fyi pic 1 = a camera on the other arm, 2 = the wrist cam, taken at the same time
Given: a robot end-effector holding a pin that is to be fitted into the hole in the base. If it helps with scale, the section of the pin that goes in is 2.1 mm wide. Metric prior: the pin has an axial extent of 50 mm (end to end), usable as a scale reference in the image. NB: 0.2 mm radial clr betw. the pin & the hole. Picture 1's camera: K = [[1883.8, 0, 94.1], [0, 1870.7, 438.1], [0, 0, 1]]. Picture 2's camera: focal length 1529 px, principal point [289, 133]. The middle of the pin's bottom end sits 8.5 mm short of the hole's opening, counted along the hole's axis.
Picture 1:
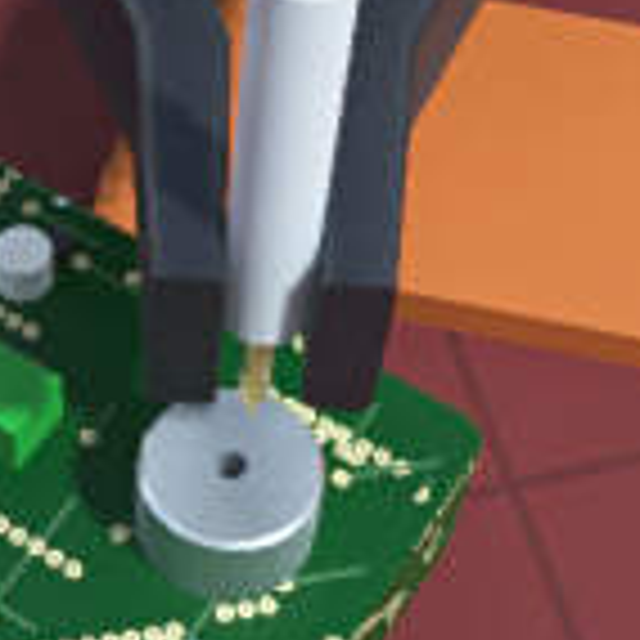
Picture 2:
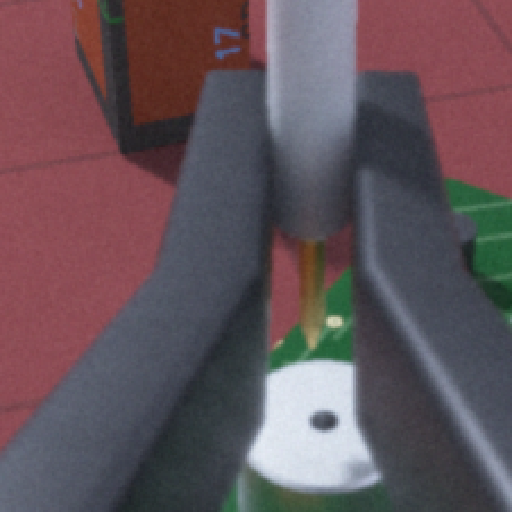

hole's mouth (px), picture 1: [231, 464]
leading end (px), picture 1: [251, 412]
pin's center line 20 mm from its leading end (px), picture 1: [269, 261]
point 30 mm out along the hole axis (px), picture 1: [256, 246]
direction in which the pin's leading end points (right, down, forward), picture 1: [0.01, 0.51, 0.86]
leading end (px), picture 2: [312, 347]
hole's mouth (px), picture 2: [324, 420]
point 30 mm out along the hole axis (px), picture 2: [325, 137]
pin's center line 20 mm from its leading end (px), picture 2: [311, 152]
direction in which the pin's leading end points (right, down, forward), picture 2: [0.01, 0.81, 0.58]
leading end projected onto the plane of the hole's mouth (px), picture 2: [312, 419]
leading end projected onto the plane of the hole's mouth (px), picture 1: [244, 466]
